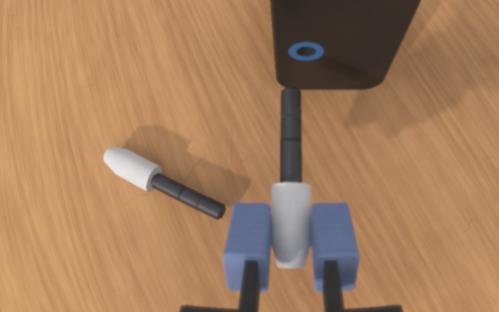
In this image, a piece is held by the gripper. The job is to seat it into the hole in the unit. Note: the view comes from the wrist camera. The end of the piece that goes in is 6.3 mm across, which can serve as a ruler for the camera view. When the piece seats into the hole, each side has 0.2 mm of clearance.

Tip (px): [290, 89]
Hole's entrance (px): [306, 51]
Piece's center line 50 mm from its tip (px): [291, 256]
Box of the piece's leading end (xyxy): [283, 86, 298, 92]
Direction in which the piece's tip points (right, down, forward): [0.00, -0.90, 0.44]
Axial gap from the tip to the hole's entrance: 15.8 mm
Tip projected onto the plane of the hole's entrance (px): [291, 46]

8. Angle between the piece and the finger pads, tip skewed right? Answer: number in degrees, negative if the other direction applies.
0

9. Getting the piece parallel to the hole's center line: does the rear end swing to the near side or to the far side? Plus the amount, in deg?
0°

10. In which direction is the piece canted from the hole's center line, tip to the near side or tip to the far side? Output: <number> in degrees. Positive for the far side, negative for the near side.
0

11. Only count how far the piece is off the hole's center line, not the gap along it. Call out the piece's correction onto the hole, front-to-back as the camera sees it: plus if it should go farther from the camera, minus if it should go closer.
+3.5 mm

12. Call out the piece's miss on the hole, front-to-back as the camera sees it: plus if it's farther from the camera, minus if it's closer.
-3.5 mm
